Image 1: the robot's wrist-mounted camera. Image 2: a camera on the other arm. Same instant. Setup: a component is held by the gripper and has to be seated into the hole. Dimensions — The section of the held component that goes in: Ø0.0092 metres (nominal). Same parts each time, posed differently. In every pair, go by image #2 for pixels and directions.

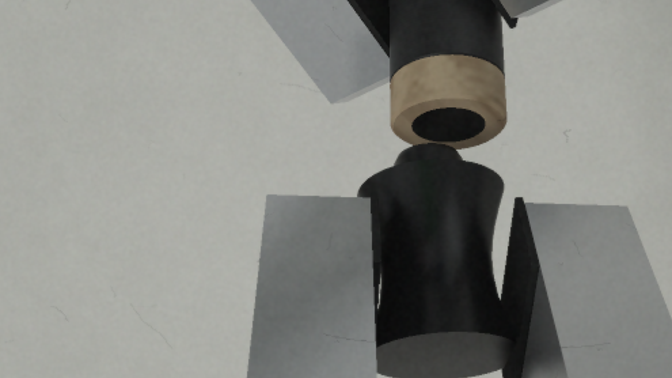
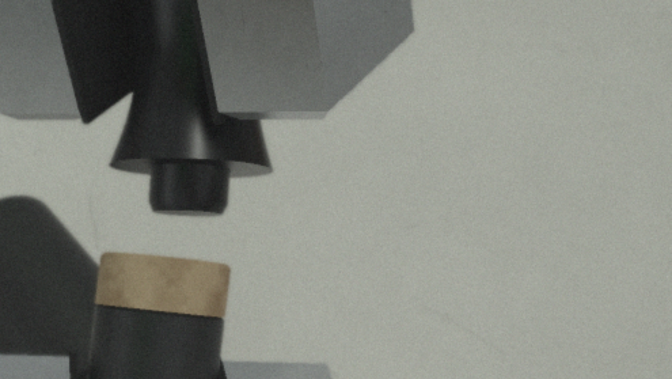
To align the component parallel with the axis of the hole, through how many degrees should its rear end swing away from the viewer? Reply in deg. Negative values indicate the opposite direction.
0.0

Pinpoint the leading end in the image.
[187, 213]

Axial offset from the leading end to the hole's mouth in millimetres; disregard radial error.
5 mm

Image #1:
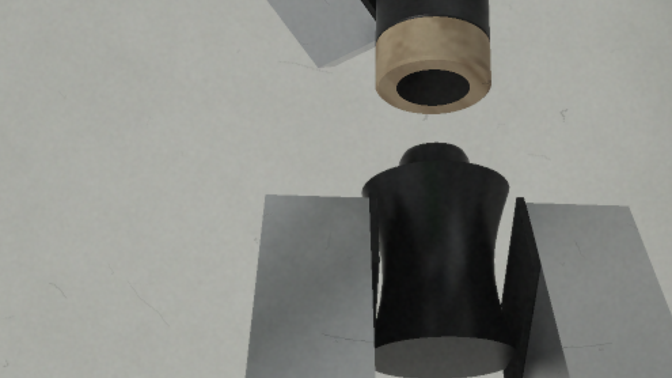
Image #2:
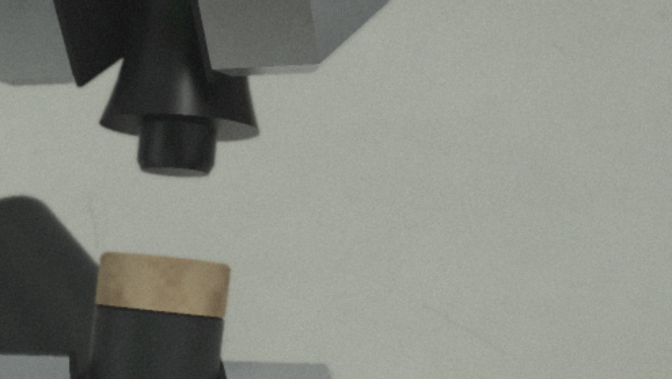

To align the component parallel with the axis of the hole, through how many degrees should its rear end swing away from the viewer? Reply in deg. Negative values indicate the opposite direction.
-0.8

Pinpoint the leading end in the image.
[174, 172]

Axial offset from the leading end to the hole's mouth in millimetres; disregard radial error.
10 mm

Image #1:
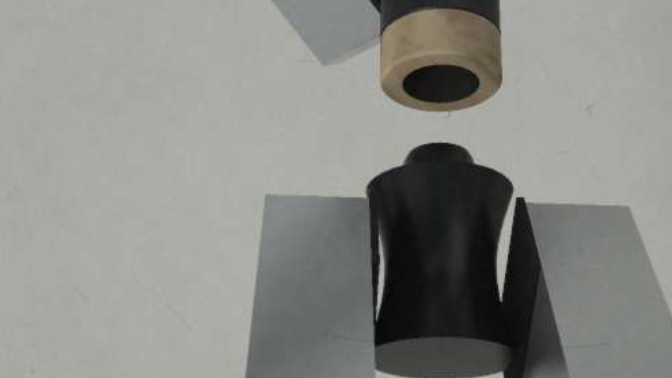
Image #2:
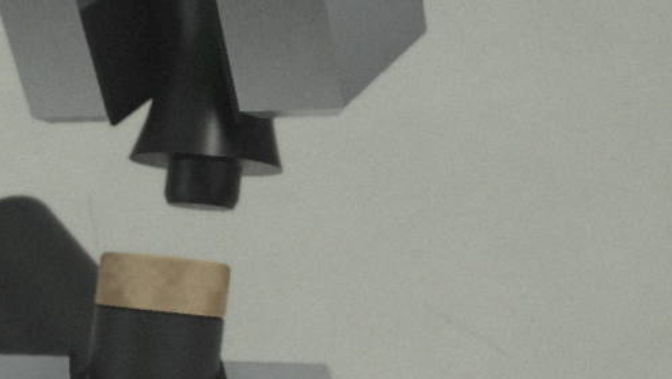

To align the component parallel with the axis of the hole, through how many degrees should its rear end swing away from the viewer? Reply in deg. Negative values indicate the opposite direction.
-0.2

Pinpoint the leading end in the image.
[200, 207]

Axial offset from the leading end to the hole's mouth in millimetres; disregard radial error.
7 mm

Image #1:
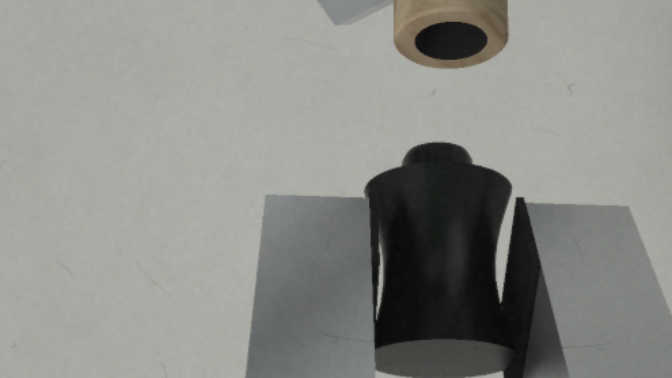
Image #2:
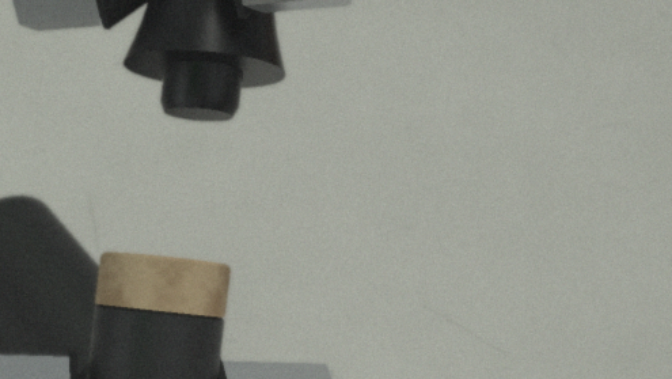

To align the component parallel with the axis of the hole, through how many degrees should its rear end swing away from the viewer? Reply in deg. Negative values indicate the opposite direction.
-1.0

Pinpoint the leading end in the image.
[198, 114]

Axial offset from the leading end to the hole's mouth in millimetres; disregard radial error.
17 mm

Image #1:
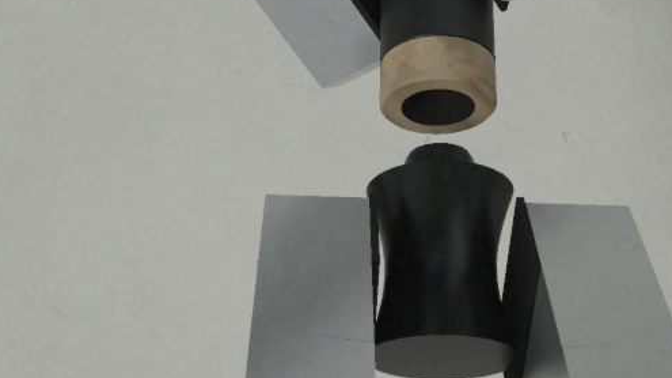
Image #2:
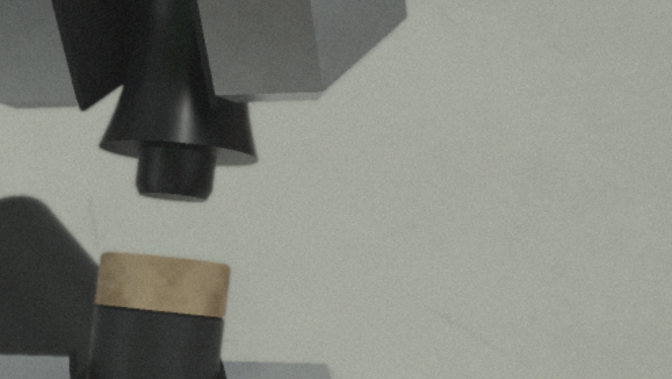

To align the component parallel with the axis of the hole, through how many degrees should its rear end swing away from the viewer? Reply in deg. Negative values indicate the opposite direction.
-0.3

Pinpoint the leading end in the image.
[172, 197]

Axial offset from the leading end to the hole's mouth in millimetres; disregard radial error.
7 mm

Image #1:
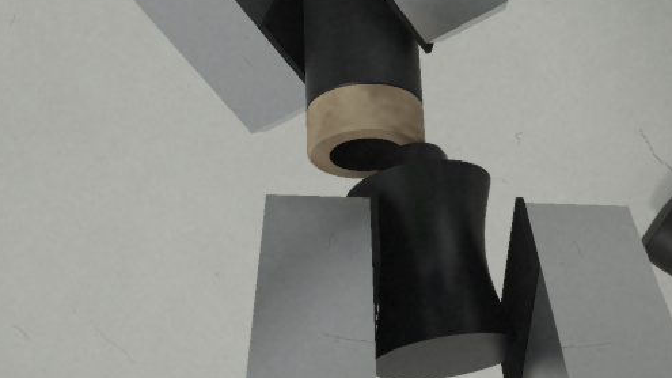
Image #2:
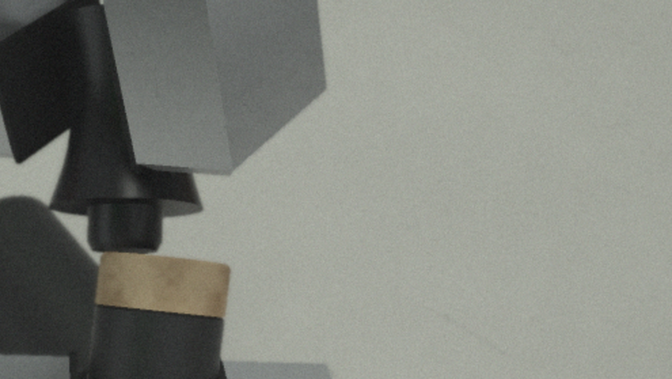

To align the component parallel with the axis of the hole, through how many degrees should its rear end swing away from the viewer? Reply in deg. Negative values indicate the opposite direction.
-3.1

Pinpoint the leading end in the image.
[124, 251]

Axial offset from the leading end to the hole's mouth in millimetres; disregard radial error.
1 mm
